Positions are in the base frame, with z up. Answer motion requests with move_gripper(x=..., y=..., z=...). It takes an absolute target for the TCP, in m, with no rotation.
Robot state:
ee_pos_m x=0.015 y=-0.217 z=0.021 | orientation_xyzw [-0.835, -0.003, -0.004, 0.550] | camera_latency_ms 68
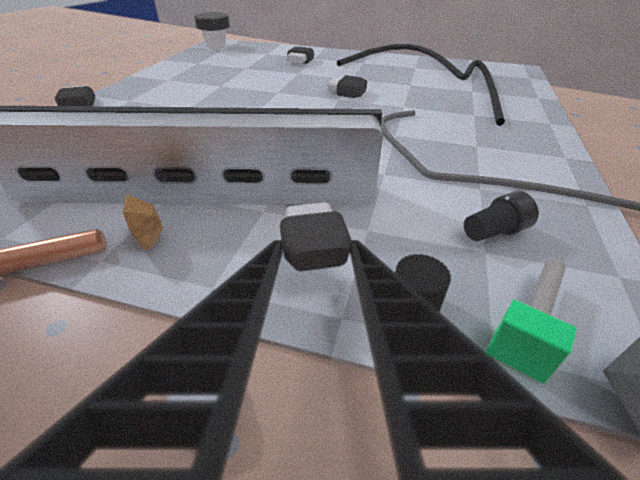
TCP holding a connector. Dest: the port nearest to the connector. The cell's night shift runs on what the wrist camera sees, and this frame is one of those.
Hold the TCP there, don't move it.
move_gripper(x=0.015, y=-0.217, z=0.021)
